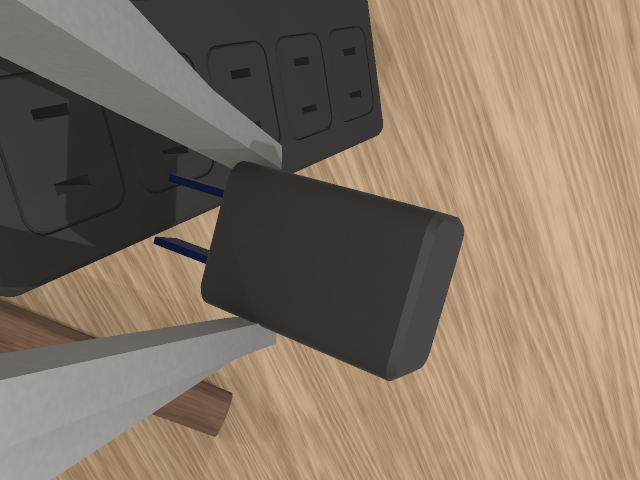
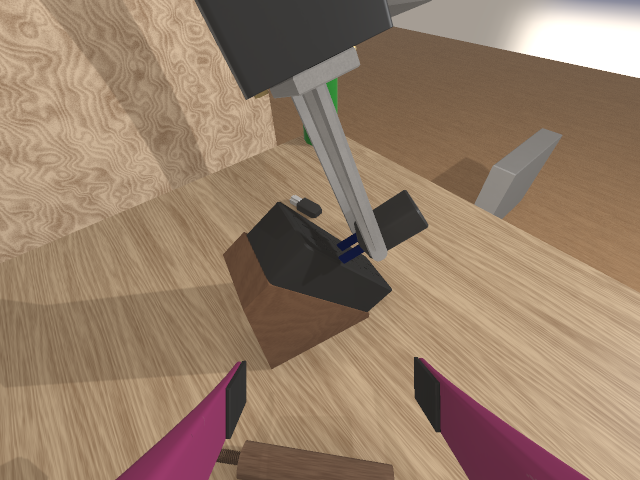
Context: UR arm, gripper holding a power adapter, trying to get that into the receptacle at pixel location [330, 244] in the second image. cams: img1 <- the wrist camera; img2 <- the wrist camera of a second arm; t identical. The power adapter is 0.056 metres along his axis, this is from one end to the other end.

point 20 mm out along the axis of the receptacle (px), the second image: (350, 225)
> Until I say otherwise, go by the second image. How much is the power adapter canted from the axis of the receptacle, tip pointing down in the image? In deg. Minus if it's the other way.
-11
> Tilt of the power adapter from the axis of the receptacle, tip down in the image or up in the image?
up
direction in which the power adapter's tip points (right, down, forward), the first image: [-0.83, -0.27, 0.48]
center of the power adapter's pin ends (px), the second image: (339, 254)
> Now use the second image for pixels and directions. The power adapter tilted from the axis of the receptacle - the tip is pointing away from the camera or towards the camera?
away
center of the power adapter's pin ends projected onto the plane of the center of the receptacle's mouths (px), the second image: (336, 257)
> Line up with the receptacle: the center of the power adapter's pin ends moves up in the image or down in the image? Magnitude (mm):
9.3 mm up
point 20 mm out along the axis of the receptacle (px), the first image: (241, 113)
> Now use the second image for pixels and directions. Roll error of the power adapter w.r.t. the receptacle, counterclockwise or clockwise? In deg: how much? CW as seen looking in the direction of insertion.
24° clockwise
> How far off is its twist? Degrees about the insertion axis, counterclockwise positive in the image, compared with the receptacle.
-24
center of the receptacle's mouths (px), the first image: (168, 121)
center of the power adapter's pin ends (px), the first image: (171, 210)
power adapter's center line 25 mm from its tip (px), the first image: (270, 243)
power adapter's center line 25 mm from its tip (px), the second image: (372, 234)
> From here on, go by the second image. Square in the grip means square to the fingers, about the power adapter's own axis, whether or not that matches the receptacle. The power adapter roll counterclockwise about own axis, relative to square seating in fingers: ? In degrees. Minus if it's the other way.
+1
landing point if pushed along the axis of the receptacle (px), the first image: (160, 209)
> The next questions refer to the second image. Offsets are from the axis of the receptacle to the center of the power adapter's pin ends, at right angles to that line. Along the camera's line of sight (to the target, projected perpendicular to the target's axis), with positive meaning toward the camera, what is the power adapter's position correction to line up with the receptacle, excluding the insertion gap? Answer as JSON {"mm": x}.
{"mm": -15.7}
